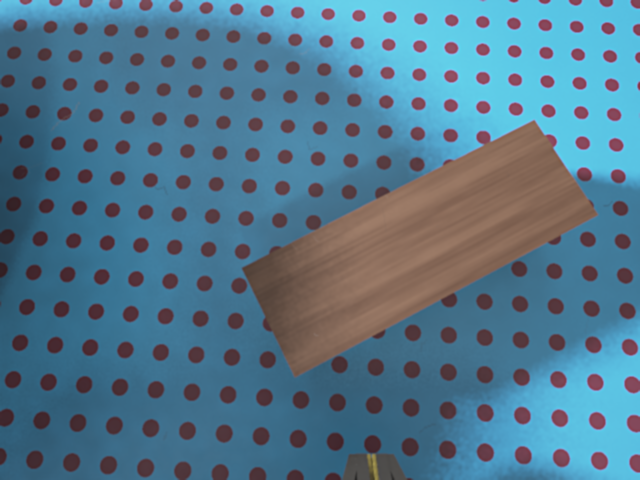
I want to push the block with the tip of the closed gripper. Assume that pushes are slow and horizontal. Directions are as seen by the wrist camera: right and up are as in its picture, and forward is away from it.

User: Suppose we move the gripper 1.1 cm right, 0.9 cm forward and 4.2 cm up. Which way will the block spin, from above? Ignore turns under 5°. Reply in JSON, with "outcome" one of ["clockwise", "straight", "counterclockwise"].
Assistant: {"outcome": "clockwise"}
